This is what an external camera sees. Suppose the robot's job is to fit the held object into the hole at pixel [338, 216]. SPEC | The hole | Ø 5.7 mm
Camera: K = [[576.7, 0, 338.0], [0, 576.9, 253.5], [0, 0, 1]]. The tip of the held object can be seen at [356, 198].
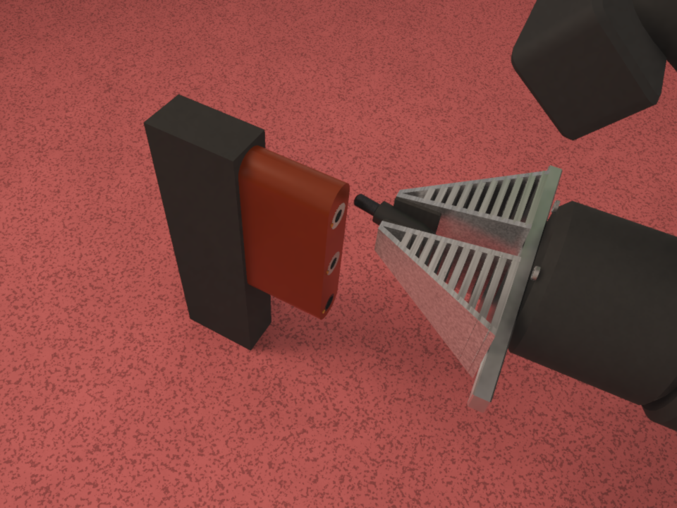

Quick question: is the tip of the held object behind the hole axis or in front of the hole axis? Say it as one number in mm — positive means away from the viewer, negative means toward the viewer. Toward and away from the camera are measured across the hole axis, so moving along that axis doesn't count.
7.4

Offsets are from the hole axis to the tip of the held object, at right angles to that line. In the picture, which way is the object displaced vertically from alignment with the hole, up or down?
Up

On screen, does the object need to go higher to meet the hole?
No

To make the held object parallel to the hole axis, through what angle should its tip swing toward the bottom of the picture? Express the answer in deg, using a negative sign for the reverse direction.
6

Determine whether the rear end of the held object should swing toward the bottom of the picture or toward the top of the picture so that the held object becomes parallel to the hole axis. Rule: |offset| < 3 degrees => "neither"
up
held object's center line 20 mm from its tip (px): [398, 222]
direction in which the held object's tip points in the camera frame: [-0.81, -0.50, 0.31]
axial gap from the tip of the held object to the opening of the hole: 2.0 mm
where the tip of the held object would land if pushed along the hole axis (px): [352, 196]
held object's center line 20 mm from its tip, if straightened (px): [401, 217]
